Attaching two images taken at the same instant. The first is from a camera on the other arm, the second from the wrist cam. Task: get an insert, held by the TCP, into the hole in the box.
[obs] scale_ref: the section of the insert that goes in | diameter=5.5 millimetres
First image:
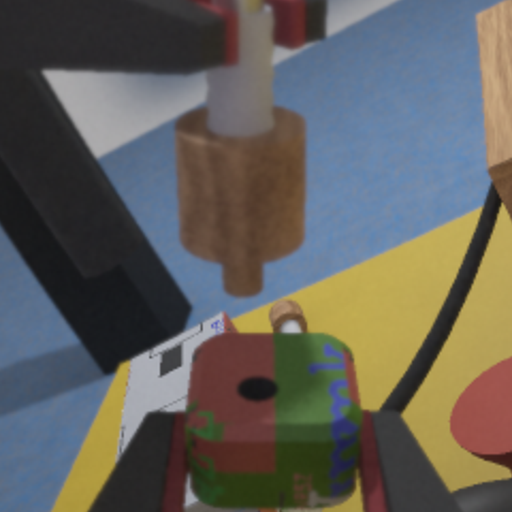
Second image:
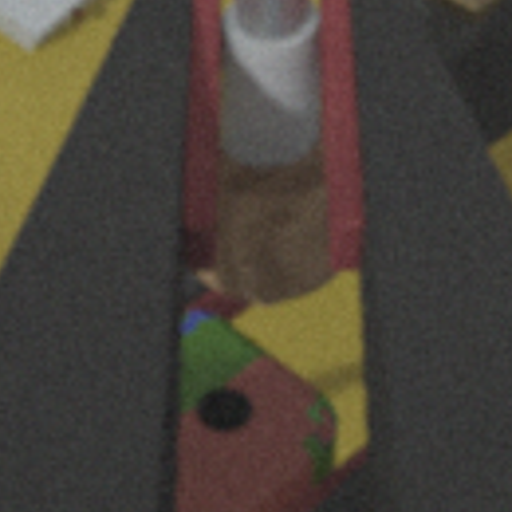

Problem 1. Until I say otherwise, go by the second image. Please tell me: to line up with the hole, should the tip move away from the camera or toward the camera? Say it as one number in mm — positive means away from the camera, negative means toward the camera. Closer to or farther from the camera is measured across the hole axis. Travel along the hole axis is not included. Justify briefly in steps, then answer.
The second image: tip at [266, 286], hole at [224, 409]
The first image: tip at [243, 287], hole at [257, 388]
Let g be the gap along the axis, d the offset away from the second image's camera, and s the offset to the right in the second image
s ≈ 4.3 mm
In the second image it looks 12.6 mm out along the axis: 0.55 g + 0.83 d - 0.02 s = 12.6
In the first image it looks 13.5 mm out along the axis: 0.79 g - 0.44 d - 0.43 s = 13.5
Solving: g = 20.4 mm, d = 1.8 mm
So: -1.8

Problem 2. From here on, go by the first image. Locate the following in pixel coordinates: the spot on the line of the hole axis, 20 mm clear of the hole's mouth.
[257, 275]

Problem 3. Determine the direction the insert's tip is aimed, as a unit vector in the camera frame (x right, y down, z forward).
[0.01, 0.96, 0.29]

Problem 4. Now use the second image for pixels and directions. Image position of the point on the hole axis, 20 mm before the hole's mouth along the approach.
[223, 302]

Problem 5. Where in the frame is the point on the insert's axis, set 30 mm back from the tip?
[270, 80]

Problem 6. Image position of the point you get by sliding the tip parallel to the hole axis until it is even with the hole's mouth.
[264, 397]

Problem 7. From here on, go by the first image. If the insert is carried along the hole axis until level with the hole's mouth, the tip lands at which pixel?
[245, 406]
